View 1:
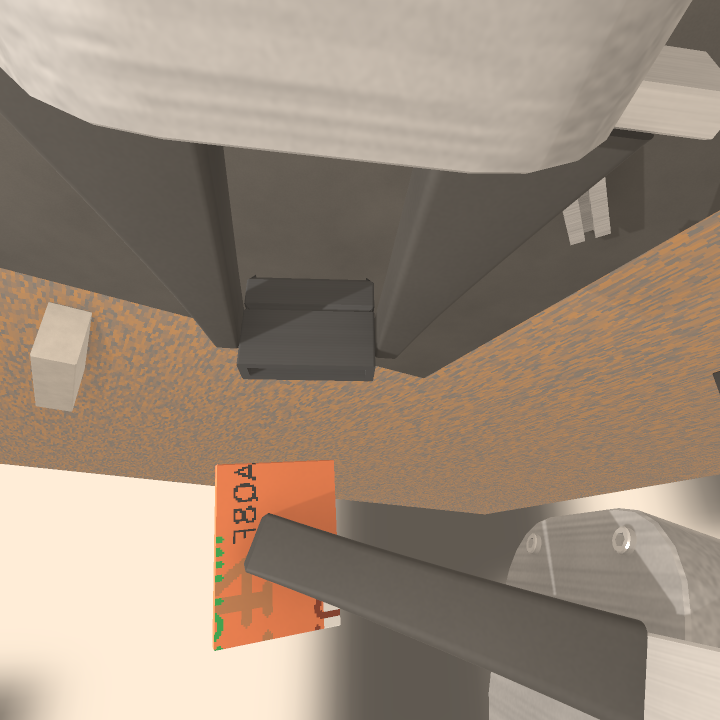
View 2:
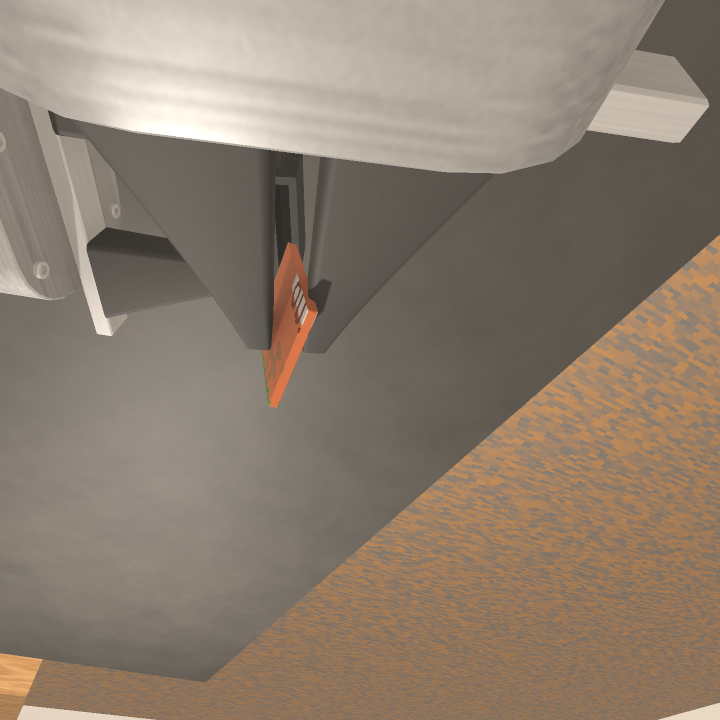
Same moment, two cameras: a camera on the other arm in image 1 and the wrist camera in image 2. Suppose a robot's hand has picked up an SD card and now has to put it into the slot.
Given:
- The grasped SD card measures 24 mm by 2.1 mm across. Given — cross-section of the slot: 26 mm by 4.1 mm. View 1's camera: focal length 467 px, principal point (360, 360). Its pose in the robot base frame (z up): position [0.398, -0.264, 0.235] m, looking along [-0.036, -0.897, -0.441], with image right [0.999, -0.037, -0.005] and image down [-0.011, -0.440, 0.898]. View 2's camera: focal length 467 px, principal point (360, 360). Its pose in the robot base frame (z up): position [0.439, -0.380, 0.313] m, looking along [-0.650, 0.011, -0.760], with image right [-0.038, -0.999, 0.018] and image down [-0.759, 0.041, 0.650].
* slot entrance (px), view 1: (307, 373)
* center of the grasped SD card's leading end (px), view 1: (277, 462)
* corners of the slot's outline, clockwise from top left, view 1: (246, 368), (365, 370), (364, 377), (250, 375)
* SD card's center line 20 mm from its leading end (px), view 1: (278, 567)
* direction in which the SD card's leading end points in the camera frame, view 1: [-0.06, -0.97, 0.24]
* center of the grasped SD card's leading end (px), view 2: (276, 286)
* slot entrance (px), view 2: (283, 232)
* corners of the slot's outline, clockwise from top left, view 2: (272, 184), (288, 185), (293, 274), (279, 273)
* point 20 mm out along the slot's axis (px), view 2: (274, 268)
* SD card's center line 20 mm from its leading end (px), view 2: (285, 329)
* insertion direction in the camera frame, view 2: [-0.02, -0.64, 0.76]
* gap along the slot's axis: 20.1 mm
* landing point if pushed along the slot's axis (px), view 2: (284, 249)
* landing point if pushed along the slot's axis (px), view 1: (284, 372)

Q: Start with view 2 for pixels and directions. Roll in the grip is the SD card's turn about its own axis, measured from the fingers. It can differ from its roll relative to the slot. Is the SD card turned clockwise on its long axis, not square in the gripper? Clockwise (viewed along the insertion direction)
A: yes

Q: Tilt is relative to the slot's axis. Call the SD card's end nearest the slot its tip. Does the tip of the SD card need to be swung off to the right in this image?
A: Yes.

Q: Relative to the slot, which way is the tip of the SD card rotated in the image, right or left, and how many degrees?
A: Left, 11 degrees

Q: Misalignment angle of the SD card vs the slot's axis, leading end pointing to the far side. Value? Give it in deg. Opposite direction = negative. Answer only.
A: 7

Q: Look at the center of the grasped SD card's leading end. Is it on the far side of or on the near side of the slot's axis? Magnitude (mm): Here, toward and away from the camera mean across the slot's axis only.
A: 4.9 mm to the far side

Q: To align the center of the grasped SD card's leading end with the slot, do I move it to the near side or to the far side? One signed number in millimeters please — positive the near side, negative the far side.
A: 4.9

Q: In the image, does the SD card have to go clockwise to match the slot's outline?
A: No.
